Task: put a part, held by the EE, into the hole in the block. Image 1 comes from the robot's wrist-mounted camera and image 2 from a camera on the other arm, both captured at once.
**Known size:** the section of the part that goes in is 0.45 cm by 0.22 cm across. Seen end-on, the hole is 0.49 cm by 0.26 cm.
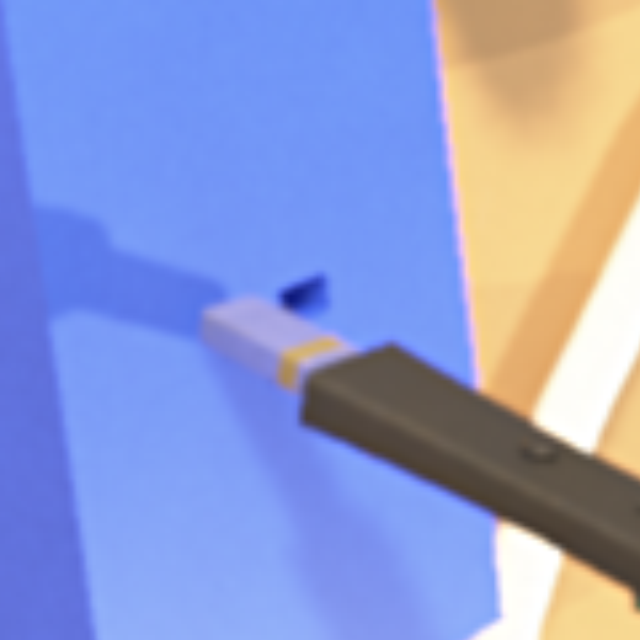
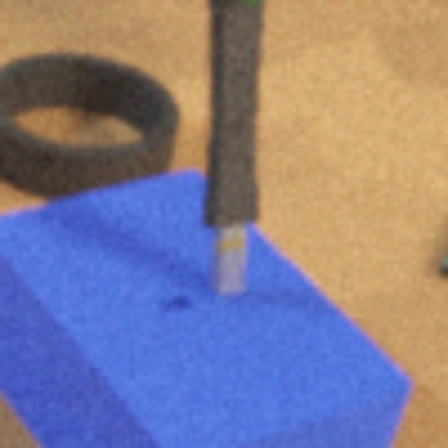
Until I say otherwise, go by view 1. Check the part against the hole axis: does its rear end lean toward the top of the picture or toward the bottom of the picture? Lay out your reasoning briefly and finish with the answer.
Tip at (225, 318)
20 mm back along its center line: (477, 450)
If it were straight, that would be at (494, 332)
The difference has a component of 118.8 px toward the bottom of the picture
At about 17.82 px/mm, that's 118.8 / 17.82 = 6.7 mm
Its rear end leans asin(6.7 / 20) = 20° that way, so its tip points toward the top of the picture
=> down
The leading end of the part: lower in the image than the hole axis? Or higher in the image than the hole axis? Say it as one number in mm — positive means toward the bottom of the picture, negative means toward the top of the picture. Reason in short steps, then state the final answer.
Tip at (225, 318), hole at (304, 300)
Gap along the axis ≈ 0.6 mm
Pushed straight in, it lands at (217, 317)
Its miss has a component of 21.2 px toward the bottom of the picture
Scale that way ≈ 16.2 px/mm
Offset = 21.2 / 16.2 = 1.3 mm
=> 1.3
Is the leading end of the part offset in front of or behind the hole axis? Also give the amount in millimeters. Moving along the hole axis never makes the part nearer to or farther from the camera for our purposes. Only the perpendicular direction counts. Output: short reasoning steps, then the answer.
View 1: tip at (225, 318), hole at (304, 300)
View 2: tip at (227, 291), hole at (174, 304)
Let g be the gap along the axis, d the offset away from view 1's camera, and s the offset downward in view 1
s ≈ 1.3 mm
In view 1 it looks -4.7 mm out along the axis: 0.77 g + 0.64 d = -4.7
In view 2 it looks 6.9 mm across the axis (right is positive): -0.91 d - 0.41 s = 6.9
Solving: g = 0.7 mm, d = -8.2 mm
=> in front, 8.2 mm
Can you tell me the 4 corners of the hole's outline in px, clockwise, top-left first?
(277, 290), (325, 271), (330, 311), (282, 330)
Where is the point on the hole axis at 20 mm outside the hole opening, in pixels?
(567, 313)
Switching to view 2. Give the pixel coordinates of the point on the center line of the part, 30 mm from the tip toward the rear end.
(234, 81)
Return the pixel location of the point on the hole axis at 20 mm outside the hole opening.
(198, 185)
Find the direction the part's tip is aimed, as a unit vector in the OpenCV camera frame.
[0.02, 0.89, 0.45]
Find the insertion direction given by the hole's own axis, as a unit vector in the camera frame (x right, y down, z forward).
[-0.08, 0.70, 0.71]
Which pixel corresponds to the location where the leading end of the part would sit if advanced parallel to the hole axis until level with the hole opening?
(226, 294)
